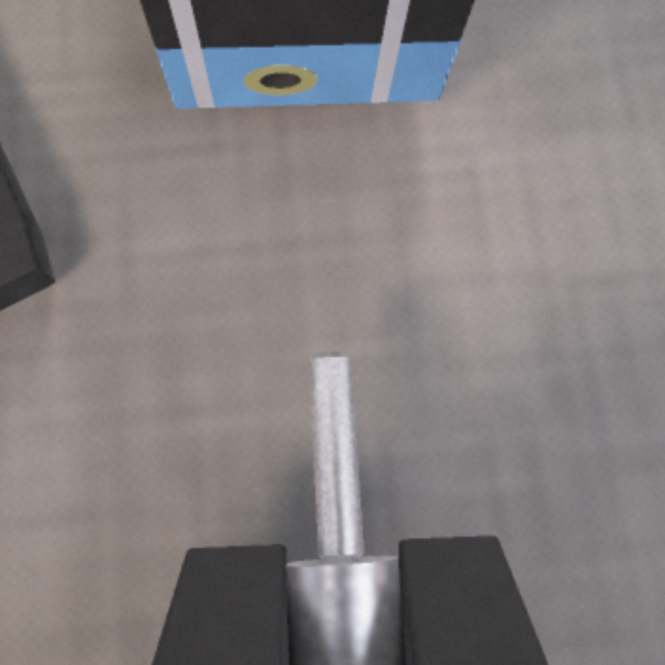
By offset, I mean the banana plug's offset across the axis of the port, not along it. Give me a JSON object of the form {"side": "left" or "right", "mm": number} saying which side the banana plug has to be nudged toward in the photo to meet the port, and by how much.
{"side": "left", "mm": 4.0}
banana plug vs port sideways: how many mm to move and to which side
4.0 mm, left
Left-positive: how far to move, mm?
4.0 mm
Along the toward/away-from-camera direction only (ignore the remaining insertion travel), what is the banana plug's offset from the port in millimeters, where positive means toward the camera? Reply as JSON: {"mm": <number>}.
{"mm": 5.2}
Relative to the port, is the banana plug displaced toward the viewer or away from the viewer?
Toward the viewer
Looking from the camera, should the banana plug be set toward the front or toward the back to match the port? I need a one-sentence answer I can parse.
It should be set toward the back.
